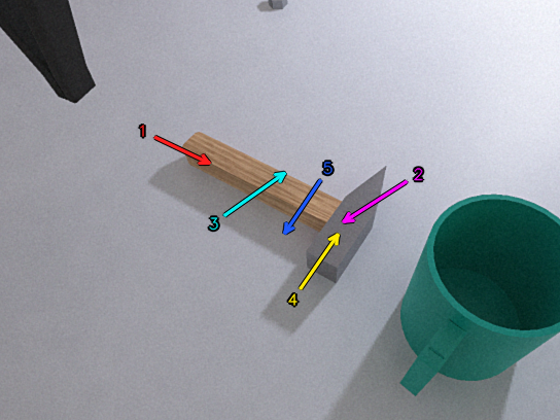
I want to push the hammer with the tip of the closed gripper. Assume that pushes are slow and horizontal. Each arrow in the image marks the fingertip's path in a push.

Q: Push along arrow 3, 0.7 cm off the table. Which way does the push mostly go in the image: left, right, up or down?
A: right

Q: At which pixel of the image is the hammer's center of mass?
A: (340, 223)

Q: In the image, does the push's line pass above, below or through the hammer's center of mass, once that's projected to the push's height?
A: Above it

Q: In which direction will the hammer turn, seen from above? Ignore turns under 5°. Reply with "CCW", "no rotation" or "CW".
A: CW
